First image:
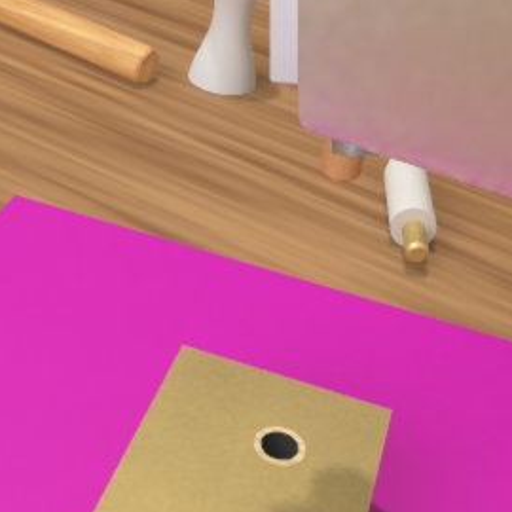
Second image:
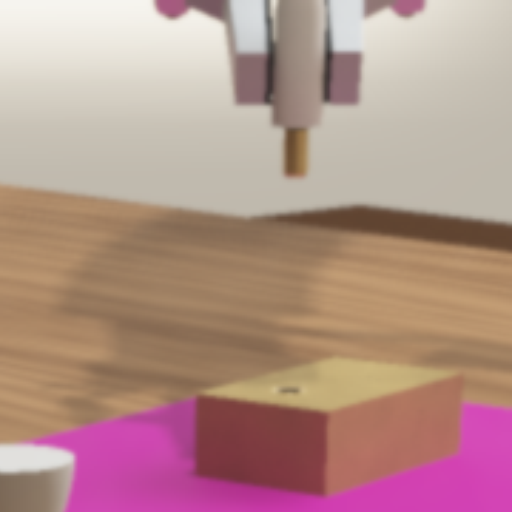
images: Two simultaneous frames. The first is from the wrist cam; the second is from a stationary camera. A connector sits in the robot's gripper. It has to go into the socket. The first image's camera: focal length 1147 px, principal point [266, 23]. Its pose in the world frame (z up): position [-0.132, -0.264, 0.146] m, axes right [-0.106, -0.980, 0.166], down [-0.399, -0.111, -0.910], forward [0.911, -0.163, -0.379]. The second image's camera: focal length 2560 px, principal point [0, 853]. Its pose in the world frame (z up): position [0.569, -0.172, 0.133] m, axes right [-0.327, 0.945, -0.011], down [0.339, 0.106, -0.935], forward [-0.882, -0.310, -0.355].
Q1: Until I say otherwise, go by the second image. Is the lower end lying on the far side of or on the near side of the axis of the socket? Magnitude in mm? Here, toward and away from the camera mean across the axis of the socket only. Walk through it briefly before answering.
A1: The second image: lower end at [295, 177], socket at [289, 390]
The first image: lower end at [339, 175], socket at [279, 445]
Let g be the gap along the axis, d the offset away from the second image's camera, and s the offset to the right in the second image
s ≈ 0.0 mm
In the second image it looks 46.3 mm out along the axis: 0.98 g + 0.18 d = 46.3
In the first image it looks 35.1 mm out along the axis: 0.74 g - 0.59 d - 0.32 s = 35.1
Solving: g = 47.3 mm, d = -0.2 mm
So: 0.2 mm to the near side
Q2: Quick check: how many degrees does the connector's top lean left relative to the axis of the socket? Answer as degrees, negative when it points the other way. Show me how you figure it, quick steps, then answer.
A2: Lower end at [295, 177]
30 mm back along its center line: [299, 34]
If it were straight, that would be at [299, 34]
The difference has a component of 0.1 px right
At about 4.65 px/mm, that's 0.1 / 4.65 = 0.0 mm
Its top leans asin(0.0 / 30) = 0° that way
So: 0
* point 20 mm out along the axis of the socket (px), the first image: [303, 338]
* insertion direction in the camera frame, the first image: [-0.17, 0.91, 0.38]
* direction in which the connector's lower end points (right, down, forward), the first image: [-0.16, 0.91, 0.38]
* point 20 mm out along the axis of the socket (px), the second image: [291, 301]
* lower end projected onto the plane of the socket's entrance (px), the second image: [289, 390]
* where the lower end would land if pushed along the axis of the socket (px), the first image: [279, 445]
